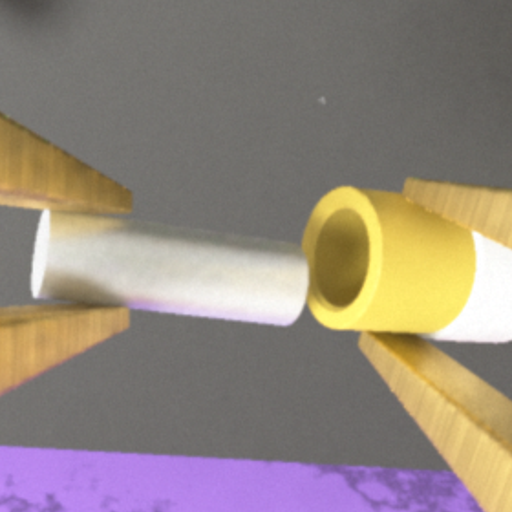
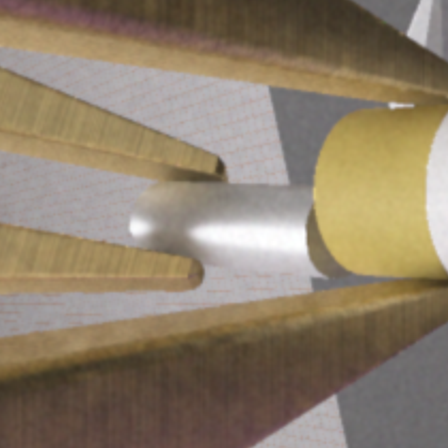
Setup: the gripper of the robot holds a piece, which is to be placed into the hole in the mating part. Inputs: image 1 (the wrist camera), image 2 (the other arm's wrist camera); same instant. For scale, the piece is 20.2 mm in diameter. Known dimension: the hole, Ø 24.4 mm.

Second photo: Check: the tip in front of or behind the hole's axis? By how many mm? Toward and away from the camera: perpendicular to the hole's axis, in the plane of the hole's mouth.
2.6 mm behind
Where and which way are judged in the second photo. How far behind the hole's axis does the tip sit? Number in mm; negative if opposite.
2.6
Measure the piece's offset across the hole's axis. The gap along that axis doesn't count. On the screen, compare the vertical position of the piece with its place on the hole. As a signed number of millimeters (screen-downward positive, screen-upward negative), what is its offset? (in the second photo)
+8.7 mm
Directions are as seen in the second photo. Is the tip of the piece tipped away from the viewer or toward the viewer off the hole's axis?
Toward
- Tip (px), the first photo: (288, 284)
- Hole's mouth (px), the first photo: (336, 257)
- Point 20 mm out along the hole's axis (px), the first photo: (264, 250)
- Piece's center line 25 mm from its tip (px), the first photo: (192, 271)
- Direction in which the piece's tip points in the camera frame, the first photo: [0.95, 0.13, 0.29]
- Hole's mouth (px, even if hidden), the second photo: (368, 191)
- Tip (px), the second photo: (339, 232)
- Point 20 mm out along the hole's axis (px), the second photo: (296, 191)
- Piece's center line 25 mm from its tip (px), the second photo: (262, 227)
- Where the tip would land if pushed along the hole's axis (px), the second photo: (375, 233)
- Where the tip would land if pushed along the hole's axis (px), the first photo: (322, 286)
